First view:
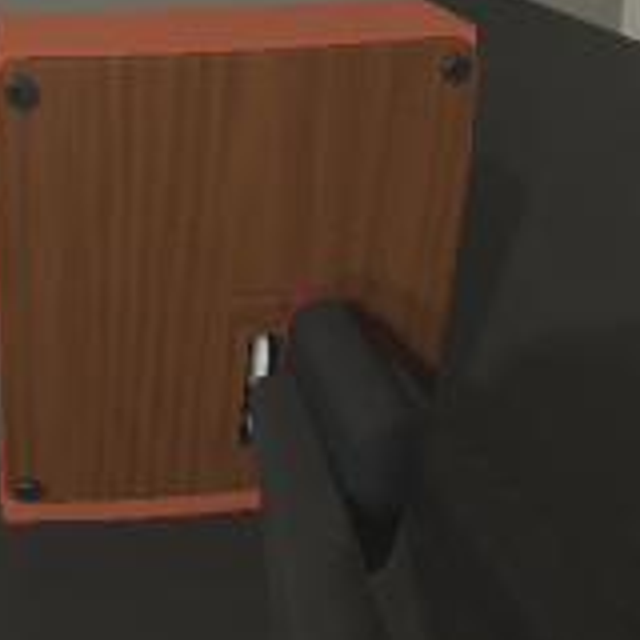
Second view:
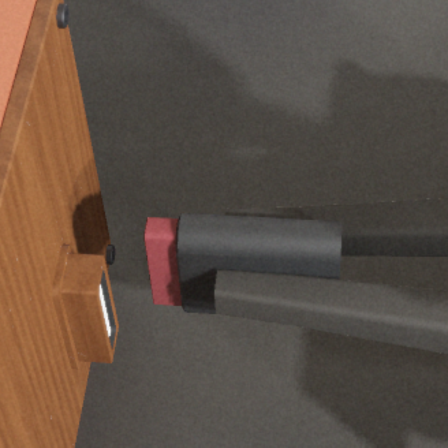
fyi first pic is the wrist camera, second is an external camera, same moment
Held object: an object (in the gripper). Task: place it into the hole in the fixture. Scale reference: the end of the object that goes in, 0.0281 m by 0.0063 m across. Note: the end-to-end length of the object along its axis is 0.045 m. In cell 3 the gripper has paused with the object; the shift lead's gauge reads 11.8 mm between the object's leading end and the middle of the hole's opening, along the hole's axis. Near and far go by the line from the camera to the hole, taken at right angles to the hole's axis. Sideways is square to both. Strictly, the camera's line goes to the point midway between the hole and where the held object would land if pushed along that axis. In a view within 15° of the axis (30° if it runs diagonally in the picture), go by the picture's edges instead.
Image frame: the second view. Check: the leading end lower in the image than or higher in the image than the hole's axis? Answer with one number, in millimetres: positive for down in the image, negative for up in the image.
-12.3
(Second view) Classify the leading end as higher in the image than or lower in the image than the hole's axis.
higher
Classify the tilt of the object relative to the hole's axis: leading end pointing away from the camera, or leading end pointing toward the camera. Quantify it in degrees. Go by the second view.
0°
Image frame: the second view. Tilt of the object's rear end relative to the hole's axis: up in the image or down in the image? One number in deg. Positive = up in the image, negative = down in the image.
0
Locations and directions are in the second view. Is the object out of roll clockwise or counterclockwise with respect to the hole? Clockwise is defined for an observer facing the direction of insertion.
clockwise
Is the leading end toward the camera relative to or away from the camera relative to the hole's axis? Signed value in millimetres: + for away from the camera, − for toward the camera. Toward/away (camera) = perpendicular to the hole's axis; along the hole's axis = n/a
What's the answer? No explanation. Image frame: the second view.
-13.7
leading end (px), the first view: (298, 349)
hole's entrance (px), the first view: (260, 392)
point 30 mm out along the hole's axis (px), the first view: (295, 487)
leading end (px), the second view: (150, 261)
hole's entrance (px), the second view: (108, 310)
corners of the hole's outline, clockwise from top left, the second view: (103, 266), (116, 328), (112, 352), (98, 290)
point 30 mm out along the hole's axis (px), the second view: (229, 318)
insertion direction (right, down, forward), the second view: [-1.00, -0.05, 0.08]
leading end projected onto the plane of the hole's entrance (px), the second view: (101, 258)
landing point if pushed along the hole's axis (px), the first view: (283, 317)
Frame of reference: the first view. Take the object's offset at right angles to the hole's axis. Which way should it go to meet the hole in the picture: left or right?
Left
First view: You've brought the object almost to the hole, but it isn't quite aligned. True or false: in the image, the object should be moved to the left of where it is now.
True
